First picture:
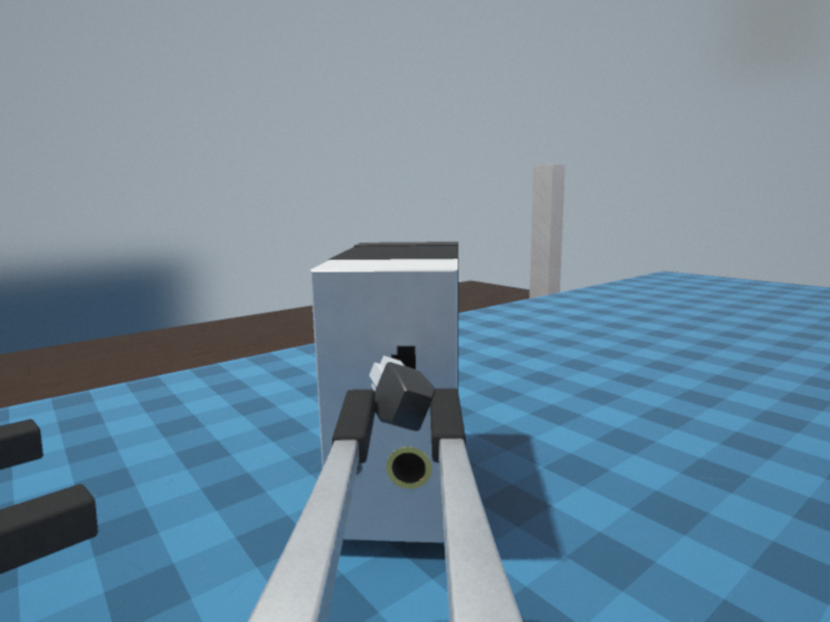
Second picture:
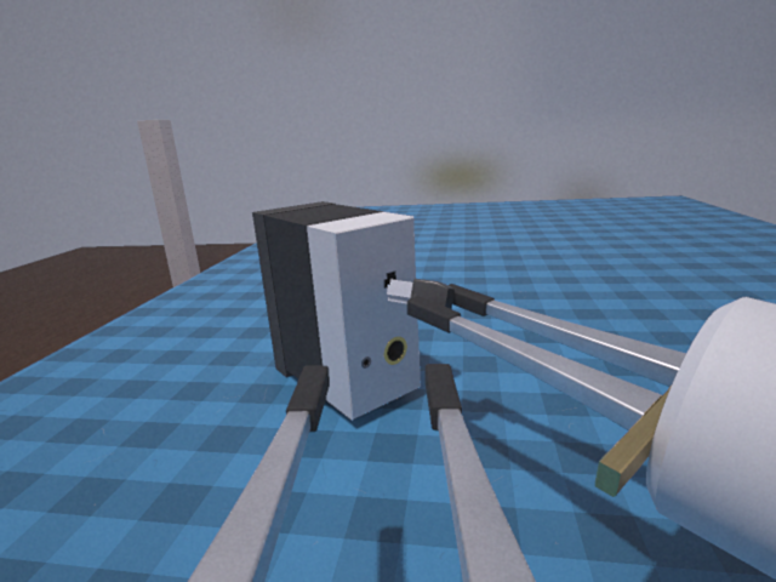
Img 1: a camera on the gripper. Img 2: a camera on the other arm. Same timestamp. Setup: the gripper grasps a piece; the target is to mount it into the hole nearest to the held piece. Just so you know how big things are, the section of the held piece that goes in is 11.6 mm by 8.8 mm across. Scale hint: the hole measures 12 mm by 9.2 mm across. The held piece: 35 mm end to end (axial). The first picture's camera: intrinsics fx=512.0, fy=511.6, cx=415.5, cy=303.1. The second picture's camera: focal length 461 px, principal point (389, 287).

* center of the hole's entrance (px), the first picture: (406, 361)
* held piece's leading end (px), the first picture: (385, 373)
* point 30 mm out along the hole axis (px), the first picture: (397, 391)
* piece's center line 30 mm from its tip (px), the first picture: (408, 404)
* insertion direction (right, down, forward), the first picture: [0.08, -0.20, 0.98]
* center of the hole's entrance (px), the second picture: (391, 281)
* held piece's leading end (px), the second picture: (392, 290)
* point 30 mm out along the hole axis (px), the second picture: (427, 293)
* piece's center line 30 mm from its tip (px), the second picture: (441, 297)
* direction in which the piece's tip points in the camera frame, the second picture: [-0.85, -0.12, 0.51]
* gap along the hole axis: 9 mm
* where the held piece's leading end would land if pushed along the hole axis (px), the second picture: (382, 287)
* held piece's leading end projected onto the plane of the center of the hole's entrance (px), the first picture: (388, 365)
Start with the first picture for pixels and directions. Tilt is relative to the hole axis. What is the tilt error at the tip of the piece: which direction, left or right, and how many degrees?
Left, 20°
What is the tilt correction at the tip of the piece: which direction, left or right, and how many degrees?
Right, 20°
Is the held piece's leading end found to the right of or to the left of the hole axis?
left
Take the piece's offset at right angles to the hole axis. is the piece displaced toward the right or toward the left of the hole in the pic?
toward the left
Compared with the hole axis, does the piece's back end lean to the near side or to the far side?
near side
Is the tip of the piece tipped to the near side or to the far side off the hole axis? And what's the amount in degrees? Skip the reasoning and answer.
far side, 7°
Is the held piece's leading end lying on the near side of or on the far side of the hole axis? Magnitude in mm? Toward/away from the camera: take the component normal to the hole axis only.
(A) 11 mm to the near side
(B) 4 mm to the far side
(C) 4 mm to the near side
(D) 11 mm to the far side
B
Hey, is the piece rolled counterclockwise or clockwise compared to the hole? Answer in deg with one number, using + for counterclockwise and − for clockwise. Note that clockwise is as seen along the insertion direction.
-24
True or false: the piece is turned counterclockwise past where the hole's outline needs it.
False
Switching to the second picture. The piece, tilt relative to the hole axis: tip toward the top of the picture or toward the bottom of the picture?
down
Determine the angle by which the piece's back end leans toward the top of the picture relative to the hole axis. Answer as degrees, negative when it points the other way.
9
